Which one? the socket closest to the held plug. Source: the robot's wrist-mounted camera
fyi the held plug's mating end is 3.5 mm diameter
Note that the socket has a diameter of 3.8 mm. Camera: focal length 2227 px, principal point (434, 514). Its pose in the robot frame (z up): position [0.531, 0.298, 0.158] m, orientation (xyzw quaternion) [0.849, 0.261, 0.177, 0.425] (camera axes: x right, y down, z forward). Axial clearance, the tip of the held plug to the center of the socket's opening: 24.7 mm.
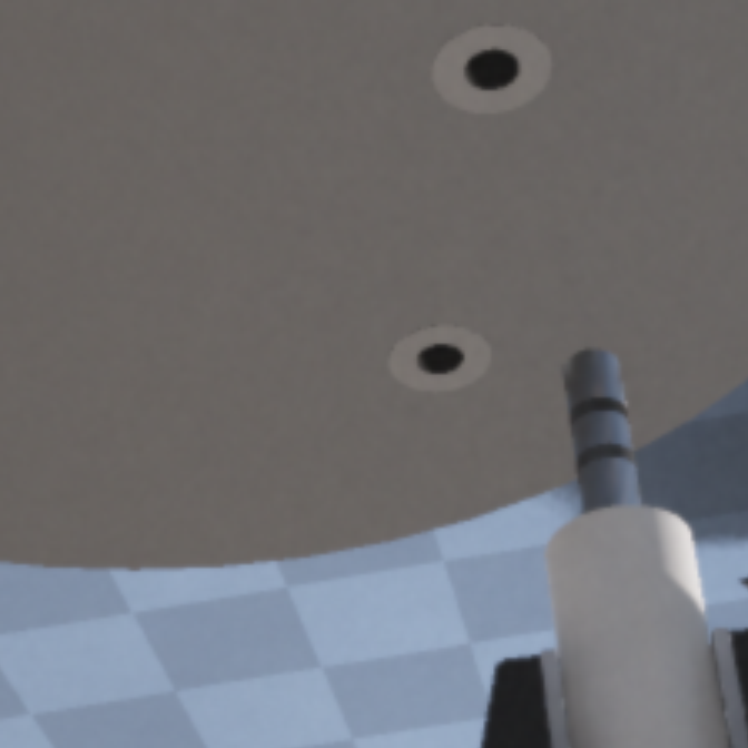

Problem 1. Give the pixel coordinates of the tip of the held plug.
(589, 361)

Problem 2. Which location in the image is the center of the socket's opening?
(491, 69)

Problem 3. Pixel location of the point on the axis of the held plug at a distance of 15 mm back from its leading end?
(620, 562)

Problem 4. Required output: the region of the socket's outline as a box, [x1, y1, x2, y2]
[464, 48, 519, 89]

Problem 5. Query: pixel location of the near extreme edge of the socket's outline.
(488, 48)

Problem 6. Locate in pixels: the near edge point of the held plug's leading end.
(588, 348)

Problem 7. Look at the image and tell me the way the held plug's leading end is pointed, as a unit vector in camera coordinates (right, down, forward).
[-0.08, -0.81, 0.58]

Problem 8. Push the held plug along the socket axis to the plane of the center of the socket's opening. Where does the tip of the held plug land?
(546, 80)

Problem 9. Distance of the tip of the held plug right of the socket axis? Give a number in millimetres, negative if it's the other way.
+3.6

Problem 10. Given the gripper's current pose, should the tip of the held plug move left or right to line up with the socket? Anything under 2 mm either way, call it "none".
Left

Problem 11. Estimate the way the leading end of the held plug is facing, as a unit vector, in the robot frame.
[0.00, 0.00, -1.00]

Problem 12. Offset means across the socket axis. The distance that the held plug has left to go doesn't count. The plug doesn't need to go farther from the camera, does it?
No, it doesn't.

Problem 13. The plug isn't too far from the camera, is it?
Yes, it is.

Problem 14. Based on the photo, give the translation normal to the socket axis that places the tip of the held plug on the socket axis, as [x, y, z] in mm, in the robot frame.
[-3.8, -1.2, 0.0]
